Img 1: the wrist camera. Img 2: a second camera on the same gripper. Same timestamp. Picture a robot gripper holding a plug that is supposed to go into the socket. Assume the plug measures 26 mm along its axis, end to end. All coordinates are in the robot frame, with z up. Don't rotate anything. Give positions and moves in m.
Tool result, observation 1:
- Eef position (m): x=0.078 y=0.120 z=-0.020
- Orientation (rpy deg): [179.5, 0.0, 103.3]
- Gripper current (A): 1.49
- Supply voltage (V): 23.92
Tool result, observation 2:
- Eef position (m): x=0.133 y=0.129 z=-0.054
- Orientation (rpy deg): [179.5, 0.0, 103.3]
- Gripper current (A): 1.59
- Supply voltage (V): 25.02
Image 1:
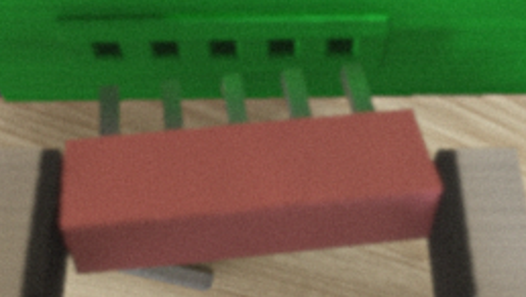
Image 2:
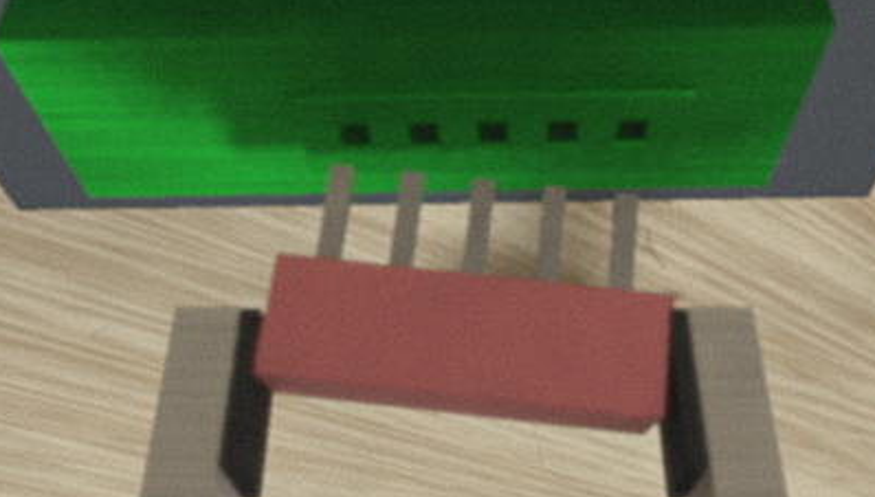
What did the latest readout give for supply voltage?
25.02 V
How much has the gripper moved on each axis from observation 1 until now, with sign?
x=0.055 y=0.009 z=-0.034
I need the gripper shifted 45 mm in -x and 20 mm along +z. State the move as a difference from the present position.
x=-0.045 y=0.000 z=0.020
